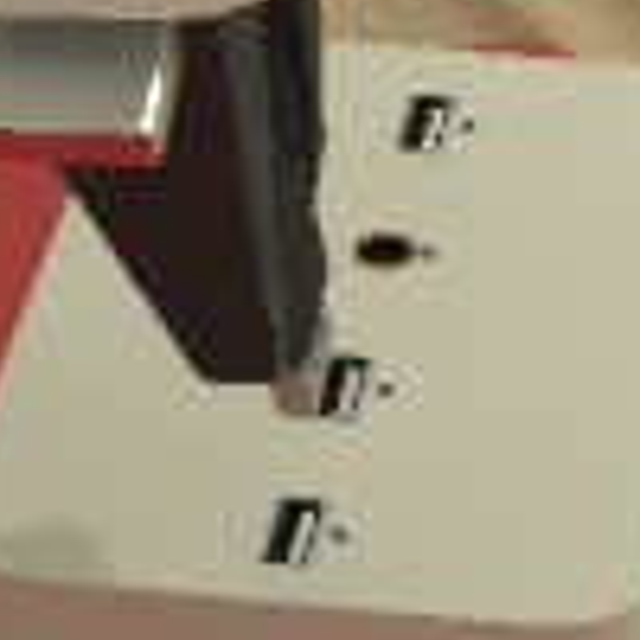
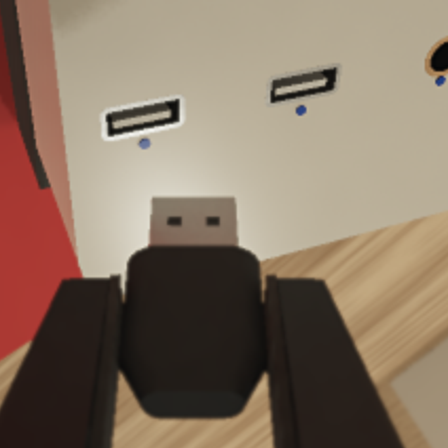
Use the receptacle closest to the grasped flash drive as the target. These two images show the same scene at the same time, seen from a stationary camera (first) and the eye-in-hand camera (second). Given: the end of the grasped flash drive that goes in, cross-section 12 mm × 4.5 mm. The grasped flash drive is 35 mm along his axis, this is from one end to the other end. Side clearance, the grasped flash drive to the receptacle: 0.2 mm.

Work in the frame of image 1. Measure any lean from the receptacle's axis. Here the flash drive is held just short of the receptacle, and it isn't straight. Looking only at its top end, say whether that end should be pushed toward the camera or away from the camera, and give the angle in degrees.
Away from the camera, 19°
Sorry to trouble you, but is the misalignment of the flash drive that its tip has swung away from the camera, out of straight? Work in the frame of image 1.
Yes
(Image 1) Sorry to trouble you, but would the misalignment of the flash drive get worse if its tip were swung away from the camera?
Yes
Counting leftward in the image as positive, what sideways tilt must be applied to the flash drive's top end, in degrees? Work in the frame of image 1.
-8°
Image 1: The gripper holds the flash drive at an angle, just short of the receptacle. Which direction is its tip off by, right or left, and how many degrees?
Right, 8 degrees
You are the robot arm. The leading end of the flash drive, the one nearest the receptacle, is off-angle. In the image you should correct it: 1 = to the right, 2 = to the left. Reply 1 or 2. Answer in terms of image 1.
2
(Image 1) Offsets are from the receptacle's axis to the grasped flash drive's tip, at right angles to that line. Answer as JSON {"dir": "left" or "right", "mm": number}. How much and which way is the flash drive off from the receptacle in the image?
{"dir": "right", "mm": 1.9}
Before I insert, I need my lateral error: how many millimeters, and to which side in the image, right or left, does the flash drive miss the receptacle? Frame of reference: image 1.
1.9 mm, right
